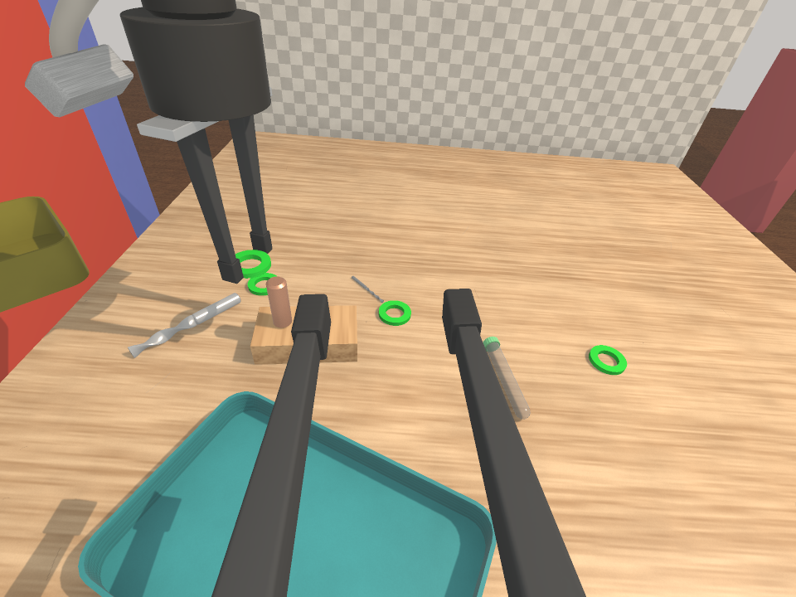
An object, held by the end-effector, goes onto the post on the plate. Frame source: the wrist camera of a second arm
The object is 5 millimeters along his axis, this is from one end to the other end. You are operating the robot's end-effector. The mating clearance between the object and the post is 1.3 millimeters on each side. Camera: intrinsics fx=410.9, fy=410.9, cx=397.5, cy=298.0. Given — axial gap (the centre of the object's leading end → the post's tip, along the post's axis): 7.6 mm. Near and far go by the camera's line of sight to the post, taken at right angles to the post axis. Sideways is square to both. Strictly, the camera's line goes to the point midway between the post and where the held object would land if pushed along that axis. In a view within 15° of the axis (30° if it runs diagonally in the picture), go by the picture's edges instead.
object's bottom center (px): [250, 266]
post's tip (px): [275, 281]
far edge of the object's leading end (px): [248, 254]
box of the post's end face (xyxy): [268, 276, 283, 285]
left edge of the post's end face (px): [268, 282]
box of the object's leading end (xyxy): [228, 254, 271, 278]
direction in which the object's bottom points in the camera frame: [-0.07, 0.75, 0.65]
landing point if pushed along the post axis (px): [251, 273]

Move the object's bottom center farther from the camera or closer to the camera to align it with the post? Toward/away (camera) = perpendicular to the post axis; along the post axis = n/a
closer
